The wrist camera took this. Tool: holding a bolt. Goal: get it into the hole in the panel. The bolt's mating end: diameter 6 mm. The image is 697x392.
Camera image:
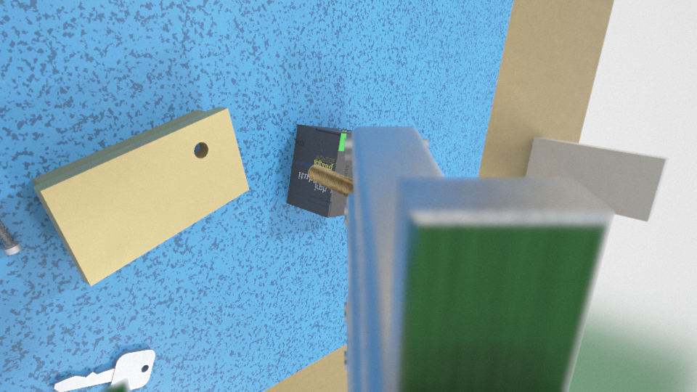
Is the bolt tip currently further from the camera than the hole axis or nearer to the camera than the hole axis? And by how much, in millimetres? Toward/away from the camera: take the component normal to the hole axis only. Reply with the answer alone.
0.3 mm further
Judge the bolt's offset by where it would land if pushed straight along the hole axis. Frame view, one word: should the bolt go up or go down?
down
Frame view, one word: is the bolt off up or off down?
up
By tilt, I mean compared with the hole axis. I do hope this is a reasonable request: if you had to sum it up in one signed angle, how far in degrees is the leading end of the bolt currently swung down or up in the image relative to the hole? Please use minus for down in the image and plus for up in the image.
+5°
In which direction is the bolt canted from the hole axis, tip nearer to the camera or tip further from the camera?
further
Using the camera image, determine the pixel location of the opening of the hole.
(201, 150)
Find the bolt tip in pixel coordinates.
(314, 172)
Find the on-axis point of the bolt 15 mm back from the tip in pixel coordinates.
(339, 183)
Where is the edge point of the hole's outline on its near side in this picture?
(194, 148)
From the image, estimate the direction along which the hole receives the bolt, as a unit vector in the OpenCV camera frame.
[-0.77, -0.24, 0.59]
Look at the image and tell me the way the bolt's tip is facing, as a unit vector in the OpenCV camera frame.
[-0.60, -0.29, 0.74]
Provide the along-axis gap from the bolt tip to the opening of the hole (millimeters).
65.4
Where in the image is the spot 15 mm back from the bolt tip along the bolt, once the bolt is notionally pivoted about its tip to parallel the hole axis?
(347, 181)
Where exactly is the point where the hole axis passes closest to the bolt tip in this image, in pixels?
(310, 184)
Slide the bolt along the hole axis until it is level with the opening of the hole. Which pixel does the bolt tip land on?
(204, 140)
